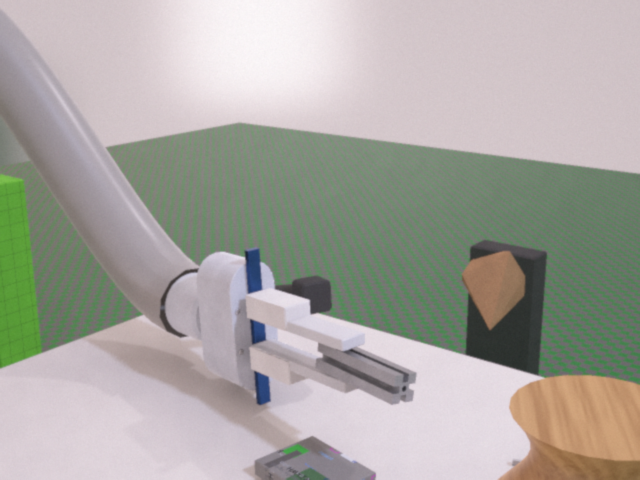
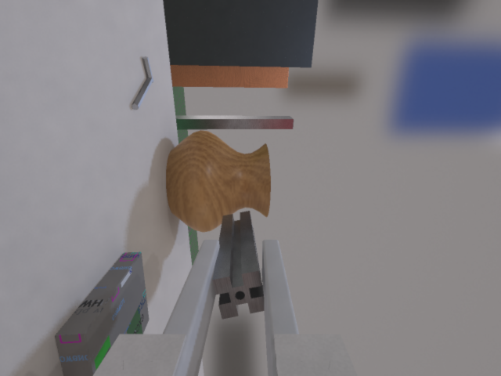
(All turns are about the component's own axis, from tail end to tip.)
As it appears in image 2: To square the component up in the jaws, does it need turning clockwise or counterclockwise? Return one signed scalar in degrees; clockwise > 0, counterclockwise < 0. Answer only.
10.2
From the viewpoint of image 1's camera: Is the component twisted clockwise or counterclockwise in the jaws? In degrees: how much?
10.2 degrees clockwise
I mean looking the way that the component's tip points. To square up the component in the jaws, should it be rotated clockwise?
yes
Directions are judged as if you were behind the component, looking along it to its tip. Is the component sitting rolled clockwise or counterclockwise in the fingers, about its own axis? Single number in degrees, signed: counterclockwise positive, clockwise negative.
10.2
